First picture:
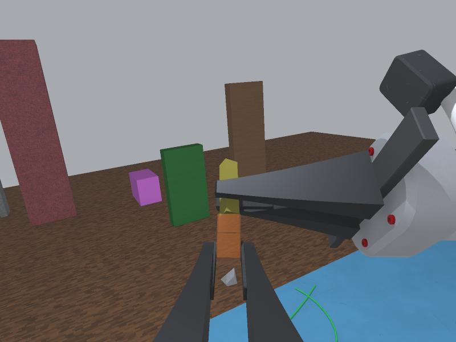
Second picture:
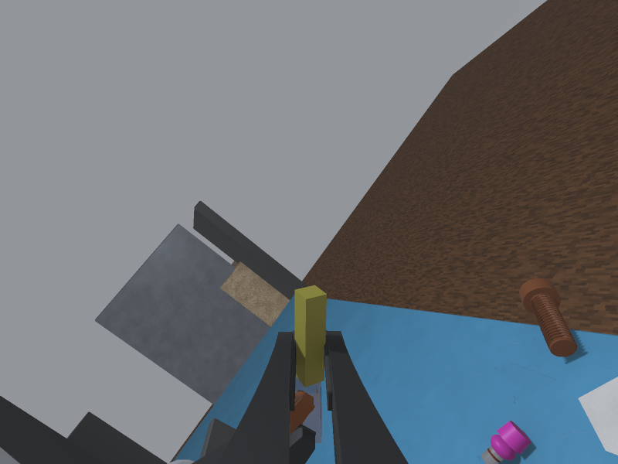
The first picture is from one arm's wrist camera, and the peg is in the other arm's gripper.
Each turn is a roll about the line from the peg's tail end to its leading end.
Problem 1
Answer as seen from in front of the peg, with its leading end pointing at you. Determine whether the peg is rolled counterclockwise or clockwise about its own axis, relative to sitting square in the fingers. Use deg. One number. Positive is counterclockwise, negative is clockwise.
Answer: -29
